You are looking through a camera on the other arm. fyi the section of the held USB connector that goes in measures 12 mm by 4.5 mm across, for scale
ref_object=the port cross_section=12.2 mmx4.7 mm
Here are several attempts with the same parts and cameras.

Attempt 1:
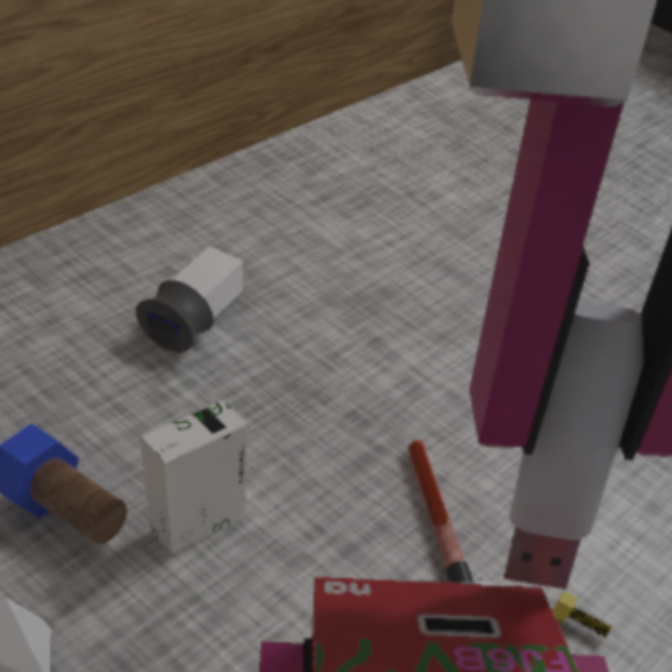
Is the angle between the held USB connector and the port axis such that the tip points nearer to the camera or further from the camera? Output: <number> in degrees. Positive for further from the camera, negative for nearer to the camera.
6
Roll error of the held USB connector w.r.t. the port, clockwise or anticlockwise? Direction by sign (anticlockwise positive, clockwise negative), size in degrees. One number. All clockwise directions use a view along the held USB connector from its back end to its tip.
-14
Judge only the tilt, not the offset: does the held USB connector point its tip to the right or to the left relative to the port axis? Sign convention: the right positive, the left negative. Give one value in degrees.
-1
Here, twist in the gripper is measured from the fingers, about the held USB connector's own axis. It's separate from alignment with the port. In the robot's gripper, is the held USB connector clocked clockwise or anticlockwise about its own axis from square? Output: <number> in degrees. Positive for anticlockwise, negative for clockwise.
-13
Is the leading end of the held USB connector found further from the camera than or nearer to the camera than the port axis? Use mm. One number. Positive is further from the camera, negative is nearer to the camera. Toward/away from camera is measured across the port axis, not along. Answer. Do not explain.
17
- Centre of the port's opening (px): (459, 625)
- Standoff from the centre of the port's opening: 3 mm

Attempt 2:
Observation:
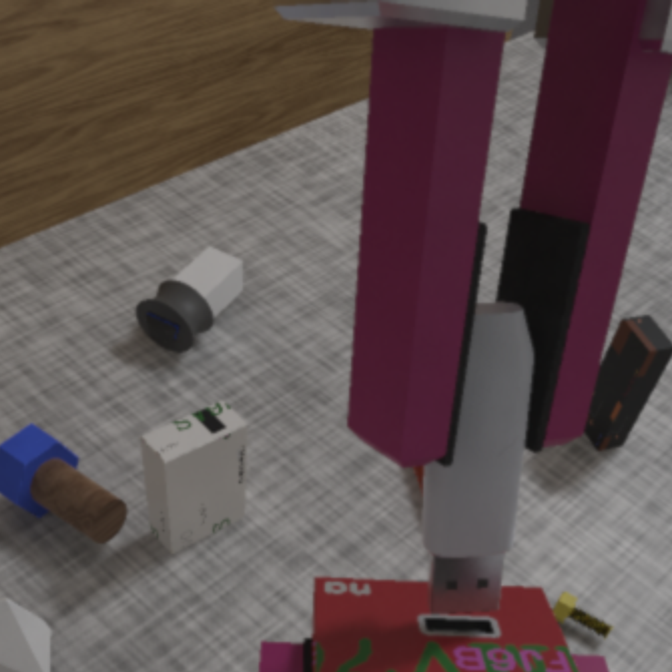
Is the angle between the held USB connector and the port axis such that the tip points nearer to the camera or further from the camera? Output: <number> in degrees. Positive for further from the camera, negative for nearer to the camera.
1
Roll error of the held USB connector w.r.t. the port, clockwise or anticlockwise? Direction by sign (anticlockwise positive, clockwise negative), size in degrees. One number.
2
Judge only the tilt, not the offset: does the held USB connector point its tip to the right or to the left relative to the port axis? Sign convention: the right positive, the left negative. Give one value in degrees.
5
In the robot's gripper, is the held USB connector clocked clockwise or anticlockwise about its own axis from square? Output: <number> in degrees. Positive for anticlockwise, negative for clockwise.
-25
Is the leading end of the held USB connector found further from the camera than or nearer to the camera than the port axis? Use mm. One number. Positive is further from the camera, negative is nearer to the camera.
0
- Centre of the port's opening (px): (459, 625)
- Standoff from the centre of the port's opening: 4 mm

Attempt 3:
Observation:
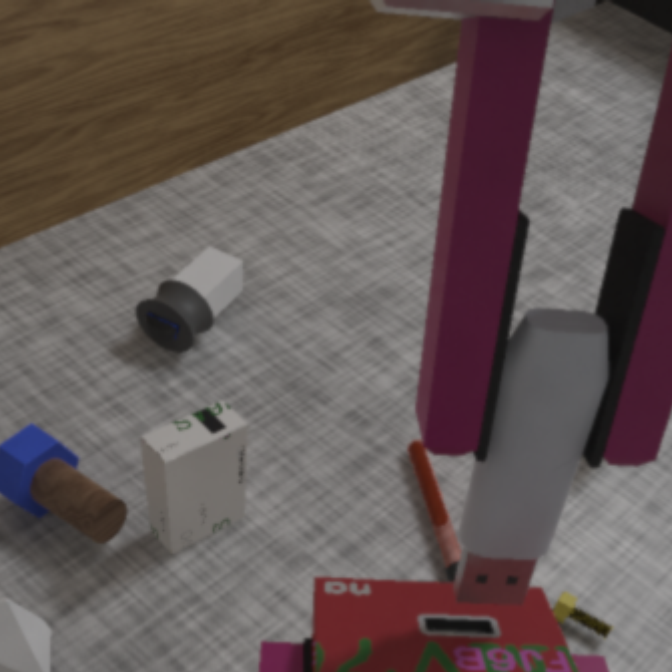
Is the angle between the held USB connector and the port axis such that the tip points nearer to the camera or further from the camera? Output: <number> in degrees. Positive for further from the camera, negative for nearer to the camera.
11
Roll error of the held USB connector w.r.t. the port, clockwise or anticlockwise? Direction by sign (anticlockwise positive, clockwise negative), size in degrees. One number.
2
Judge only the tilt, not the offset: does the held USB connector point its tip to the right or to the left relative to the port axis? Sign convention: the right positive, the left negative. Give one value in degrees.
-4
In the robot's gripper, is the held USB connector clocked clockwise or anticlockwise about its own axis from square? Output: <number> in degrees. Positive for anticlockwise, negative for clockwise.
2
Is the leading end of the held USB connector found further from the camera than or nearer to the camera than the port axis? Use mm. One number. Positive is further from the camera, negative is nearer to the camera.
3
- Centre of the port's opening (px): (459, 625)
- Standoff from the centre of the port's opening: 5 mm
